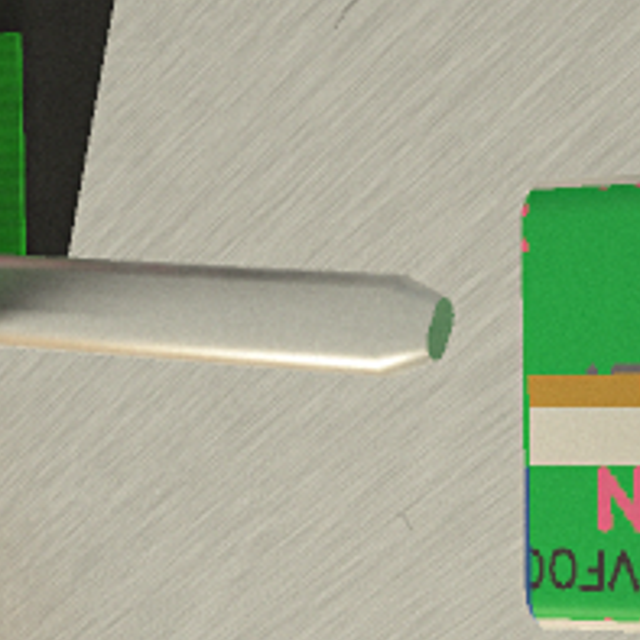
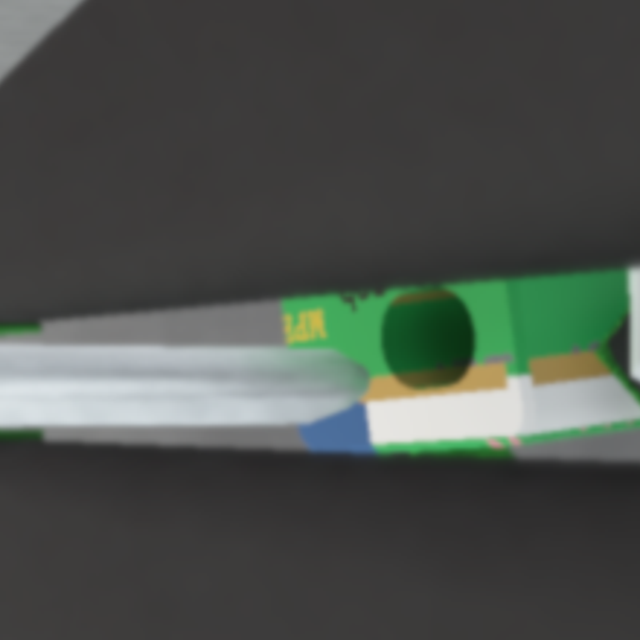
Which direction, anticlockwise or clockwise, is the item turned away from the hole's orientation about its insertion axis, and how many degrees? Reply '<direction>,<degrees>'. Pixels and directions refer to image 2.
anticlockwise,24
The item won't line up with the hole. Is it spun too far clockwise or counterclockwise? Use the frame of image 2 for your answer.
It's spun 24° too far counterclockwise.
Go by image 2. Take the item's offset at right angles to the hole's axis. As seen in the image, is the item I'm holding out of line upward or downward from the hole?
downward
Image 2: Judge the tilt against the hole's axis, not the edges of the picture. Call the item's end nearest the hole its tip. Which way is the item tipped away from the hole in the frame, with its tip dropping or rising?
dropping
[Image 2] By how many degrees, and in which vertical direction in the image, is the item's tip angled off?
6° down
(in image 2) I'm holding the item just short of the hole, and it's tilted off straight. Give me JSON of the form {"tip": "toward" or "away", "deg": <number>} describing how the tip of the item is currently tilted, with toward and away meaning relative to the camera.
{"tip": "away", "deg": 5}
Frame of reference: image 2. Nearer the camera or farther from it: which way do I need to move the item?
Farther from it.
